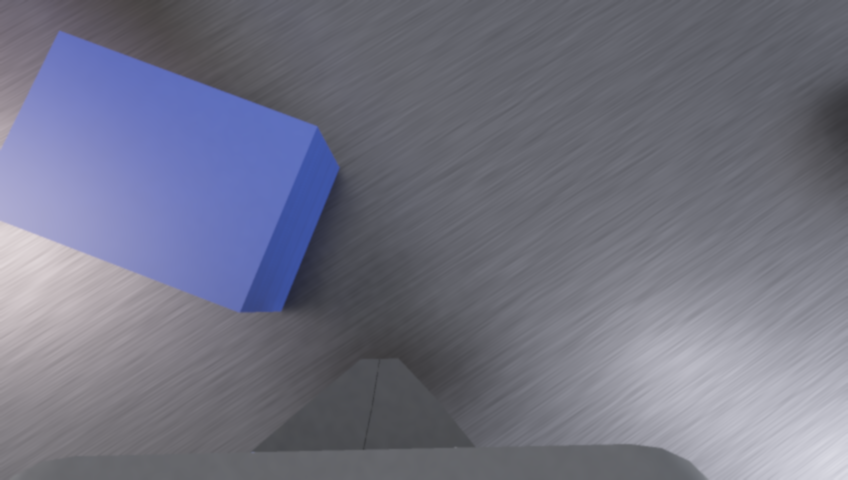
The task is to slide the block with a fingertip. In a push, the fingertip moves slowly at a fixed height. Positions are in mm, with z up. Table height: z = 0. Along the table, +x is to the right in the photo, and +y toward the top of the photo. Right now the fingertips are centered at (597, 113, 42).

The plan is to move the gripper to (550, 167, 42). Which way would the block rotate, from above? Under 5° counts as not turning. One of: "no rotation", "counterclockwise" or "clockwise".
counterclockwise

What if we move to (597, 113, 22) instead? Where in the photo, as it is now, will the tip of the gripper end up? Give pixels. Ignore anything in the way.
(384, 374)
